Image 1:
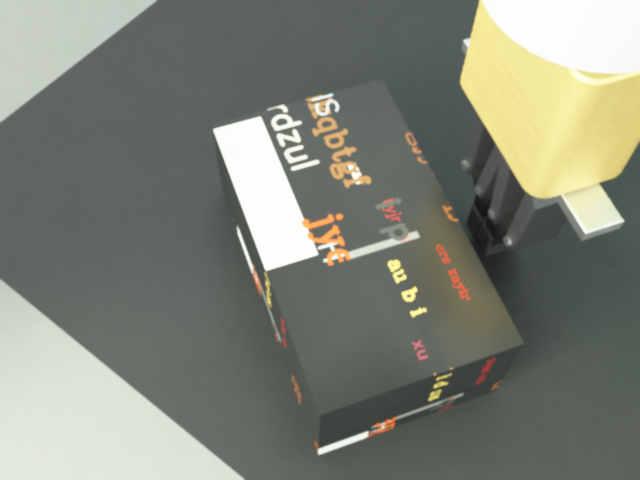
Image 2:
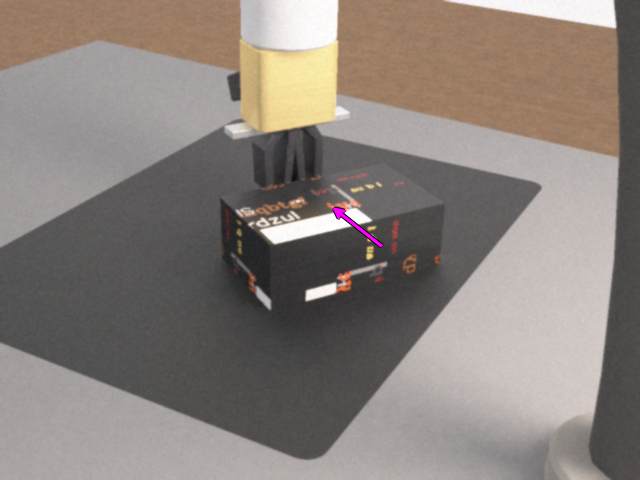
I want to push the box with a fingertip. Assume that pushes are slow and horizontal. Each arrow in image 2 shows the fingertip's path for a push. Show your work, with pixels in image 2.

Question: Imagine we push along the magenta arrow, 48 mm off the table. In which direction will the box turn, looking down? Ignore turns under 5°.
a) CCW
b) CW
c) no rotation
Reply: Center of mass: (331, 231)
Path: (381, 245) to (335, 209)
Looking along the push, its line passes 1 mm left of the center of mass.
That leaves almost no lever to turn it.
Answer: c
